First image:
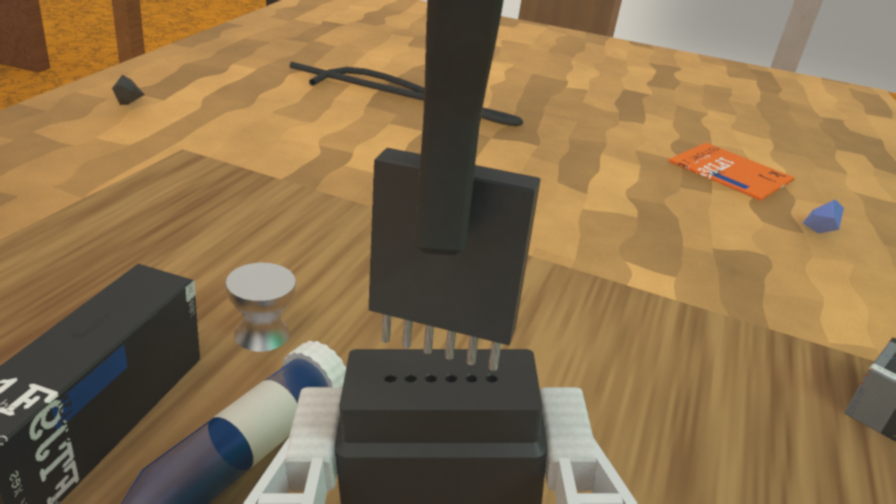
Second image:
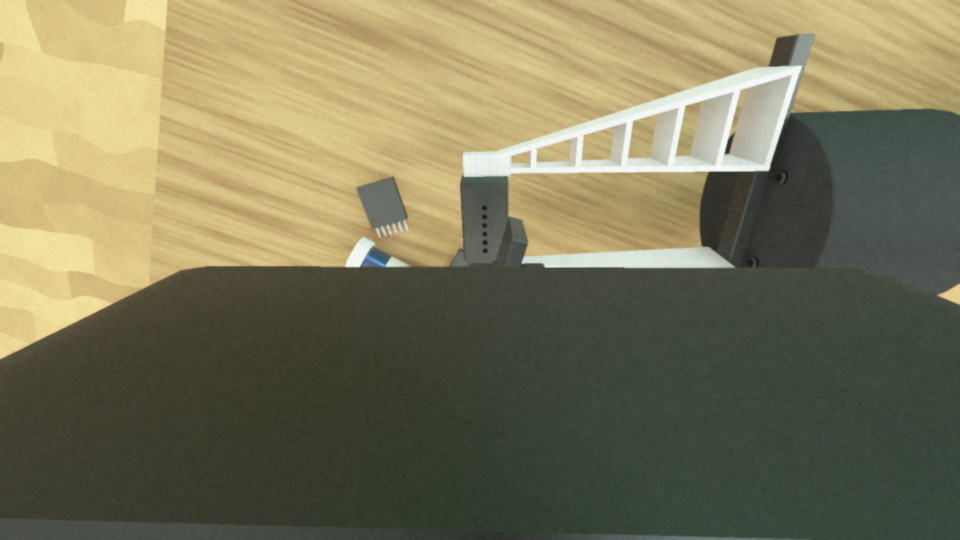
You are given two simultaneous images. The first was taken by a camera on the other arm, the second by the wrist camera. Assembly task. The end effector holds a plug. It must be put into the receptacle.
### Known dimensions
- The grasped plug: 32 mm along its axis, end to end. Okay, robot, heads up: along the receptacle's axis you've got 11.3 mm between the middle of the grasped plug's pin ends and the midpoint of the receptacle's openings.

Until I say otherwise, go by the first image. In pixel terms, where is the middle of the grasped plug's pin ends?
(438, 353)

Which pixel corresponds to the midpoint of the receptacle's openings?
(441, 377)

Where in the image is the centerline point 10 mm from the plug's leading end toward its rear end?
(443, 300)

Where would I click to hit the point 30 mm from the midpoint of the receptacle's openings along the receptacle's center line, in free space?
(440, 224)

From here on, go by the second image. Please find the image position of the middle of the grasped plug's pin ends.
(505, 242)

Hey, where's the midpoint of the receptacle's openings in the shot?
(484, 230)

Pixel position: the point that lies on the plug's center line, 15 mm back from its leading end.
(506, 256)

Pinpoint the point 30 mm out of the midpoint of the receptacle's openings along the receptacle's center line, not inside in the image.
(483, 264)

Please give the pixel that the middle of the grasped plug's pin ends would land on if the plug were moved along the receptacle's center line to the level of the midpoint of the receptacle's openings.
(504, 230)

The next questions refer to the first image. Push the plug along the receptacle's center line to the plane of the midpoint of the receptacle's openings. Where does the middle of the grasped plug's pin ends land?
(438, 408)

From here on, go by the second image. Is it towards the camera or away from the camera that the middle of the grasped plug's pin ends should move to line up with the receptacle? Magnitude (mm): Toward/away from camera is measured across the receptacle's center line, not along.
0.4 mm towards

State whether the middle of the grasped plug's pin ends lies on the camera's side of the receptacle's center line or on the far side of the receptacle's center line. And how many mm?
0.4 mm to the far side

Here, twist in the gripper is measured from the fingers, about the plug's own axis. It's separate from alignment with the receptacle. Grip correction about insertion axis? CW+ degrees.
-16°

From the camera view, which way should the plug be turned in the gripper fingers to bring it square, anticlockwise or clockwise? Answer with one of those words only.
anticlockwise

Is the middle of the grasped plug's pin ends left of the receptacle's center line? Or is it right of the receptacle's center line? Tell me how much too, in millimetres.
7.6 mm right

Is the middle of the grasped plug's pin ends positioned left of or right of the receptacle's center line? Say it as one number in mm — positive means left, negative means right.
-7.6

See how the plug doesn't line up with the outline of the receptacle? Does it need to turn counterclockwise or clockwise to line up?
counterclockwise
